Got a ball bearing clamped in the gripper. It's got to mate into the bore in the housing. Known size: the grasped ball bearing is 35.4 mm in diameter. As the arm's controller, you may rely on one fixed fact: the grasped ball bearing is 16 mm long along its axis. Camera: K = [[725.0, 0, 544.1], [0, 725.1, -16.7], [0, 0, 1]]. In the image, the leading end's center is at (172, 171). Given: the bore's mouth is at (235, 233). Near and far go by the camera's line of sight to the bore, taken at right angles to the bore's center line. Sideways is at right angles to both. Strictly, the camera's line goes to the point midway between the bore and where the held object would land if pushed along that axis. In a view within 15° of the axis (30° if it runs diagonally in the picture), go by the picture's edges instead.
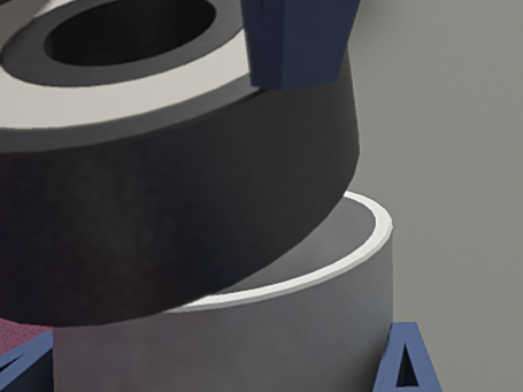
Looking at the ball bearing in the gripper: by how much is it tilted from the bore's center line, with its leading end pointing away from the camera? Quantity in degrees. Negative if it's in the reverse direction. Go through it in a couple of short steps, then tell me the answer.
If it were straight, the ball bearing would be seen about 75° from end-on
It's seen about 55° from end-on
Its back end leans 75 - 55 = 20° towards the camera, so its leading end points away from the camera
=> 20
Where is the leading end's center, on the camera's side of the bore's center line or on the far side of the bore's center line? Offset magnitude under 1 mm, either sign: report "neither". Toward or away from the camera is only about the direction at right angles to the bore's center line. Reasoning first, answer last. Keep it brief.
Leading end at (172, 171), bore at (235, 233)
Gap along the axis ≈ 15.7 mm
Pushed straight in, it lands at (175, 330)
Its miss has a component of 84.4 px towards the camera
Scale that way ≈ 3.52 px/mm
Offset = 84.4 / 3.52 = 24.0 mm
=> Camera's side
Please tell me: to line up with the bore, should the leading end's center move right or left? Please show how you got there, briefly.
Leading end at (172, 171), bore at (235, 233)
Gap along the axis ≈ 15.7 mm
Pushed straight in, it lands at (175, 330)
Its miss has a component of 61.6 px left
Scale that way ≈ 9.77 px/mm
Offset = 61.6 / 9.77 = 6.3 mm
=> Right
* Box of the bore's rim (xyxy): [74, 189, 376, 298]
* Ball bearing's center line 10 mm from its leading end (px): (148, 83)
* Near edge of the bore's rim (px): (242, 291)
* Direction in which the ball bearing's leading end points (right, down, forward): [-0.01, 0.91, 0.42]
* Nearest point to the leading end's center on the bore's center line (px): (233, 115)
